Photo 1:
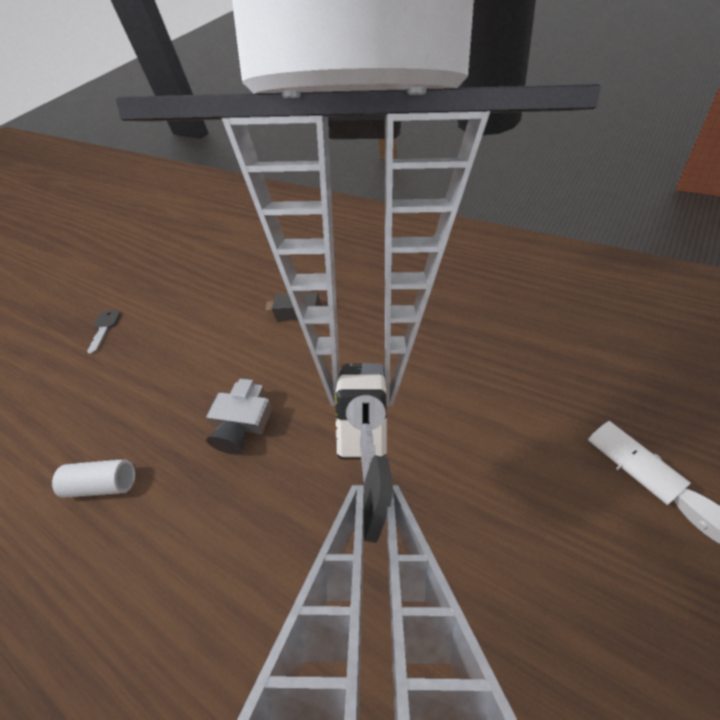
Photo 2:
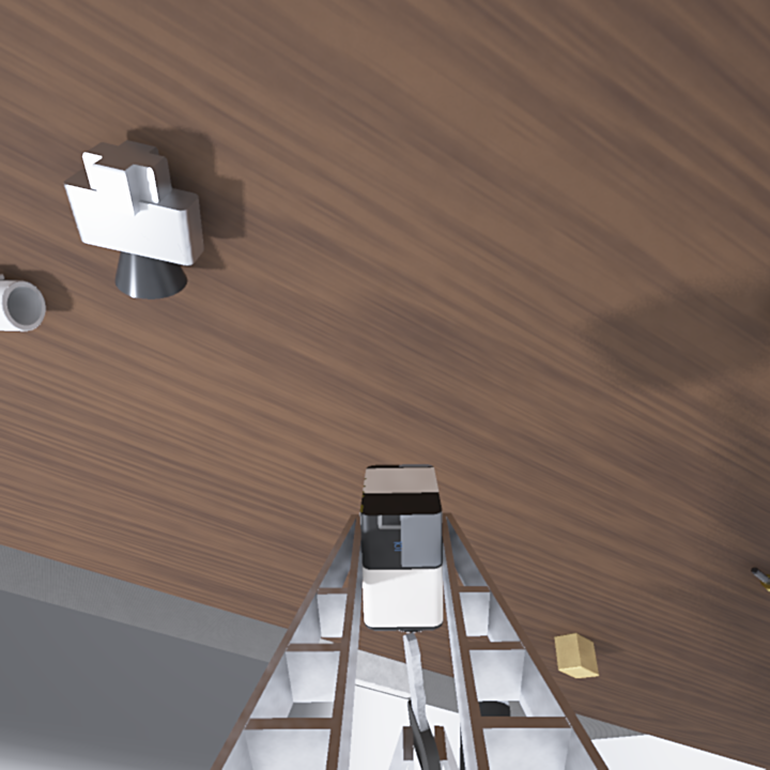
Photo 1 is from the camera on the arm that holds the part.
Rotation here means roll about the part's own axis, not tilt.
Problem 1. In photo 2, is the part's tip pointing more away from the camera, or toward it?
toward
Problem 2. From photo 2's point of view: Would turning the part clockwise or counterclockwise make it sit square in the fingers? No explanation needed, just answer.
clockwise
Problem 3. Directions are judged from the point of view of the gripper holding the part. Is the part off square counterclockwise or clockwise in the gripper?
clockwise
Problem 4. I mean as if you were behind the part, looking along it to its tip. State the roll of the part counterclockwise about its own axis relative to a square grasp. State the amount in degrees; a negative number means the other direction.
-16
